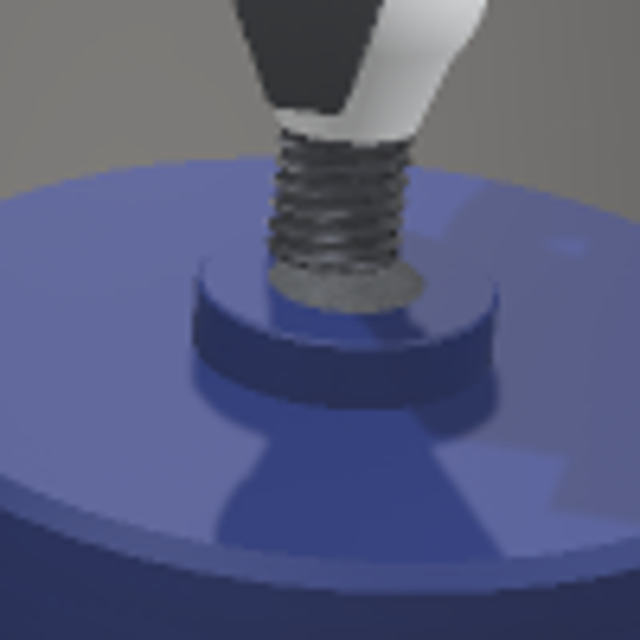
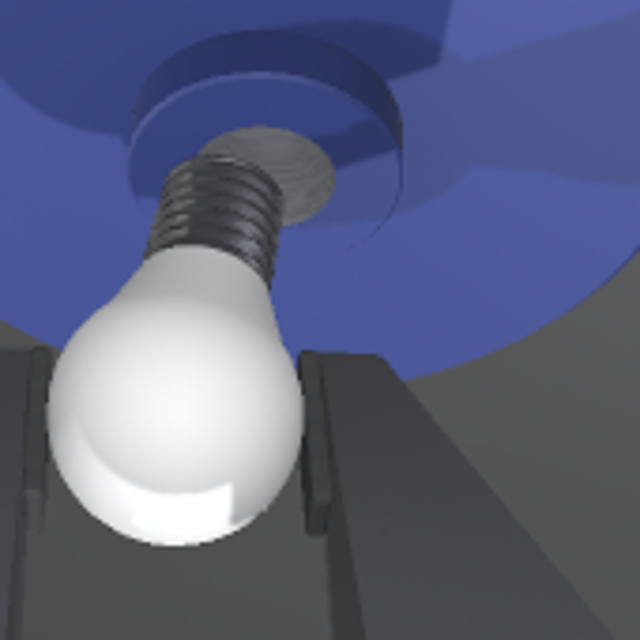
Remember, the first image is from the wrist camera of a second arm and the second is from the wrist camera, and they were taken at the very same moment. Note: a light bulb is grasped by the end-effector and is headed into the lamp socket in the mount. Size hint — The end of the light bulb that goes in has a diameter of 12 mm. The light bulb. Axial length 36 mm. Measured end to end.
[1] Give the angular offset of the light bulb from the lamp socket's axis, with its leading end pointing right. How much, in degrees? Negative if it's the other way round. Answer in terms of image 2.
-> 6
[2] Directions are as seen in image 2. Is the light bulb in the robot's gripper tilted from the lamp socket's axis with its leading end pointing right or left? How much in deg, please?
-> 6° right
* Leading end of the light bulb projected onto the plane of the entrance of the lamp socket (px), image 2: [224, 191]
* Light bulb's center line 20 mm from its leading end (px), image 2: [186, 362]
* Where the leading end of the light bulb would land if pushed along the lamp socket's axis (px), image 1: [331, 260]
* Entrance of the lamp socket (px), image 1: [346, 279]
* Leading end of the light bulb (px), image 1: [332, 253]
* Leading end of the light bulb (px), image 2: [224, 196]
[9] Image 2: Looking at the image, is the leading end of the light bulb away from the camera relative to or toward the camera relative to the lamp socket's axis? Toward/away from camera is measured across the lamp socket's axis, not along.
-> Away
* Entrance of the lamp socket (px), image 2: [263, 179]
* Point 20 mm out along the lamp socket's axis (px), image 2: [253, 347]
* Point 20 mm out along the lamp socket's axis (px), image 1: [368, 64]
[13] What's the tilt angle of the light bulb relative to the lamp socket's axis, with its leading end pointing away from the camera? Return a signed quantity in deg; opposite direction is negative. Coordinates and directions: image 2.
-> 0
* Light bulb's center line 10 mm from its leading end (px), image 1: [344, 144]
